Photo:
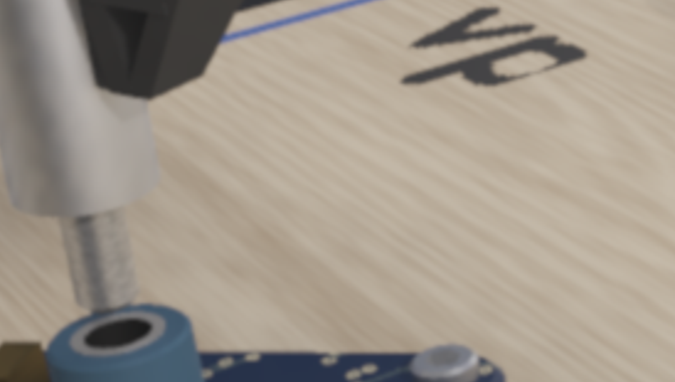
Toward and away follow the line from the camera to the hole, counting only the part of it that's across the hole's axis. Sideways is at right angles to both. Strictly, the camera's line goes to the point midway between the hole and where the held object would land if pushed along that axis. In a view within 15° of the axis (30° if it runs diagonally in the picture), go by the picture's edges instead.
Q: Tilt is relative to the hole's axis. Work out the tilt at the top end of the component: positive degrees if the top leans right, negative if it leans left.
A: +1.5°

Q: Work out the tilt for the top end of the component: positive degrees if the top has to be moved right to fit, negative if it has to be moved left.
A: -1.5°

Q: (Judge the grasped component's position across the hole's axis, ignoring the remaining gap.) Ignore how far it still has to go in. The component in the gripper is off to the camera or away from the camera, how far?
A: Away from the camera, 0.8 mm.
